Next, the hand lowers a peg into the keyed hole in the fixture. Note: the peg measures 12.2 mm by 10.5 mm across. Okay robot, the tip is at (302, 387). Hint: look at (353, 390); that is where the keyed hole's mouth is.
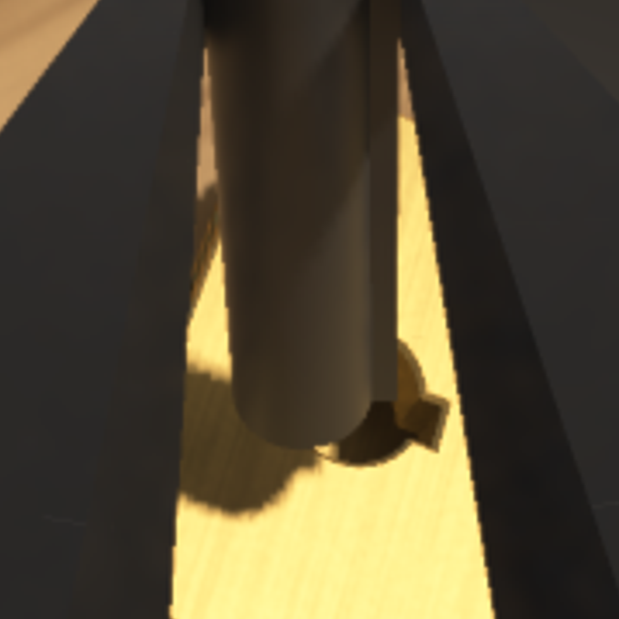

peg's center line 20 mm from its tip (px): (295, 216)
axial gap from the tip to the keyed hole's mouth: 11 mm
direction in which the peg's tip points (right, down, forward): [0.04, 0.77, 0.64]

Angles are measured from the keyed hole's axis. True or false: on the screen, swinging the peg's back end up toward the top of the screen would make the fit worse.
True

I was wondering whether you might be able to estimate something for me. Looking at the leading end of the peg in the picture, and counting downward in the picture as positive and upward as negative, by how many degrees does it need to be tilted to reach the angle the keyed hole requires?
-15°
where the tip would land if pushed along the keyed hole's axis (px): (270, 435)

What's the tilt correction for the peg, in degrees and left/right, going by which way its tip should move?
14° left

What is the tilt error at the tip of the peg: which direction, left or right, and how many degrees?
Right, 14°

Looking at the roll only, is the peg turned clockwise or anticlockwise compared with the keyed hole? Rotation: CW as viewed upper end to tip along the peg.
anticlockwise

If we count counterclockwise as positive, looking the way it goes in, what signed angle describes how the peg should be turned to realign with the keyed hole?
-18°

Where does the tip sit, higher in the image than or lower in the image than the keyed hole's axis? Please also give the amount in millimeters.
4 mm lower

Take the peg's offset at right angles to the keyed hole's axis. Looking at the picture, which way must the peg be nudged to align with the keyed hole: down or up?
Up
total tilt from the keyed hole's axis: 20°
